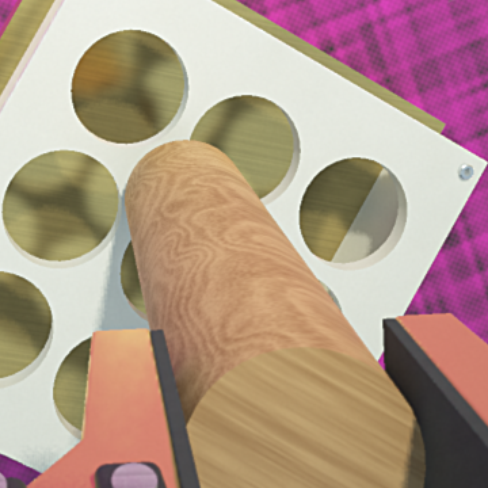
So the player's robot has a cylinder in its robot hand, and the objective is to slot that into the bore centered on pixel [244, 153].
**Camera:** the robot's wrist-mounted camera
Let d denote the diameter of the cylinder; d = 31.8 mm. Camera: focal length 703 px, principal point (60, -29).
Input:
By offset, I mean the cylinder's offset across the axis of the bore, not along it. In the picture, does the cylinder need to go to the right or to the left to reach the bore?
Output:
It needs to go to the right.
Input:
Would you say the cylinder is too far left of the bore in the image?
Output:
Yes
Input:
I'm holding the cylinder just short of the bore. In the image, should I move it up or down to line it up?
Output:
up
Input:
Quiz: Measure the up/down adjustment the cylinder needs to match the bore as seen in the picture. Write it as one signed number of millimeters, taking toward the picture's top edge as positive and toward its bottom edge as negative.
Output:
+9.0 mm
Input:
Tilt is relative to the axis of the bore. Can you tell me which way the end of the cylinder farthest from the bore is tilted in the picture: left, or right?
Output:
Left
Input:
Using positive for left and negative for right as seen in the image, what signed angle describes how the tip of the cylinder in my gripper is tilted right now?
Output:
-7°
